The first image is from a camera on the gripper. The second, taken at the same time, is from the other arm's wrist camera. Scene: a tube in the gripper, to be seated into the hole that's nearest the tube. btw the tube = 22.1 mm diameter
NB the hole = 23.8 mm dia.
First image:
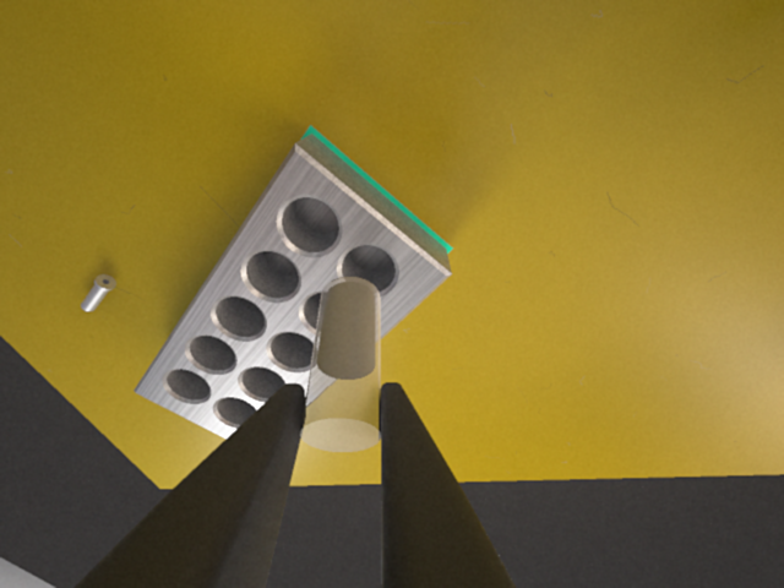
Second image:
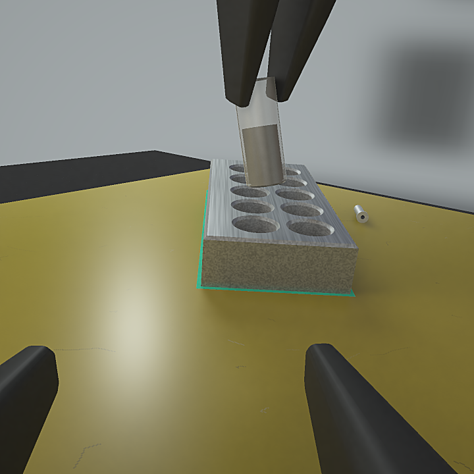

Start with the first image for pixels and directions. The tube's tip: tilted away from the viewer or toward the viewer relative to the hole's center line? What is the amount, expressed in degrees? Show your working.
If it were straight, the tube would be seen about 32° from end-on
It's seen about 46° from end-on
Its tail end leans 46 - 32 = 14° away from the viewer, so its tip points toward the viewer
So: 14° toward

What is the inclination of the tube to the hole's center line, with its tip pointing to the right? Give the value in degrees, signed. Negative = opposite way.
-7
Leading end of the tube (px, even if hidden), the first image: (351, 296)
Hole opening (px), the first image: (368, 272)
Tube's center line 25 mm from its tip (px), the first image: (347, 350)
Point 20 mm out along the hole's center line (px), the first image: (363, 295)
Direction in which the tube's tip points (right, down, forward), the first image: [-0.01, -0.72, 0.69]
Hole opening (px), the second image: (255, 223)
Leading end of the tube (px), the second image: (266, 183)
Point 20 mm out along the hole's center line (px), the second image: (259, 189)
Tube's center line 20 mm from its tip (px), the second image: (262, 147)
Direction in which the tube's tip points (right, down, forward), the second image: [0.14, 0.96, 0.24]
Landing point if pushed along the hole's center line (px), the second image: (262, 223)
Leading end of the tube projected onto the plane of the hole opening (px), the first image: (358, 269)

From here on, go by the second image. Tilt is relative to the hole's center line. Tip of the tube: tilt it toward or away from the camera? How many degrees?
Away, 7°
